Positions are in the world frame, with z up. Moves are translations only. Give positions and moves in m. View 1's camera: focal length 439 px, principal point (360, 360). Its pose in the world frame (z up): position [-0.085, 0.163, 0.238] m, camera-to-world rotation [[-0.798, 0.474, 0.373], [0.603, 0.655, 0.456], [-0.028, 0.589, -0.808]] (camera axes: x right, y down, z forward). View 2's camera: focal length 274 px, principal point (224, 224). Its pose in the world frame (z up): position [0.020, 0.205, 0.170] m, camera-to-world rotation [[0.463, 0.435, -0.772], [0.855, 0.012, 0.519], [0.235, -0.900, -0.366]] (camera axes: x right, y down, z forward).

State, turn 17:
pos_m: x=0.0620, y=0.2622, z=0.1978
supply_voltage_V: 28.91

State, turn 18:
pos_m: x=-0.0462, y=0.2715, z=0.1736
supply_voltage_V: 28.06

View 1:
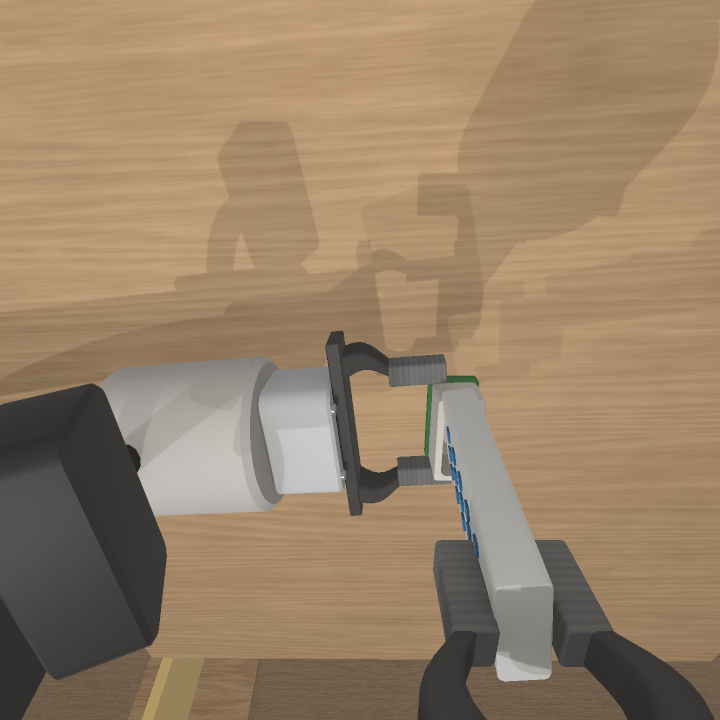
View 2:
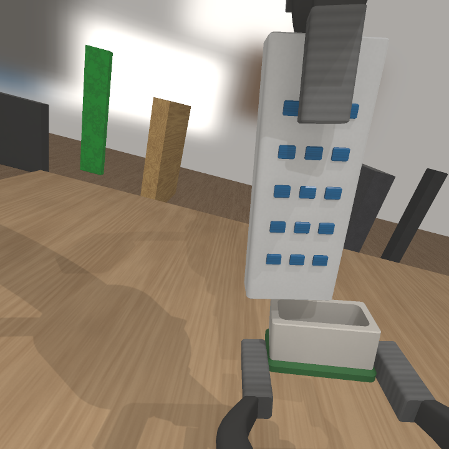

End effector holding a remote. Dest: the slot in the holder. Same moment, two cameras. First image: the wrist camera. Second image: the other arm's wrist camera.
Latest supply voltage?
28.06 V

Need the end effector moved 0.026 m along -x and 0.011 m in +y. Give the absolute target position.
x=-0.0722, y=0.2825, z=0.1736

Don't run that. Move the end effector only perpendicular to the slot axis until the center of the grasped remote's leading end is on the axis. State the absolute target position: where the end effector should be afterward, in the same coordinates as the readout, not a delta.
x=-0.0400, y=0.2846, z=0.1771

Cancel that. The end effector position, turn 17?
x=0.0620, y=0.2622, z=0.1978
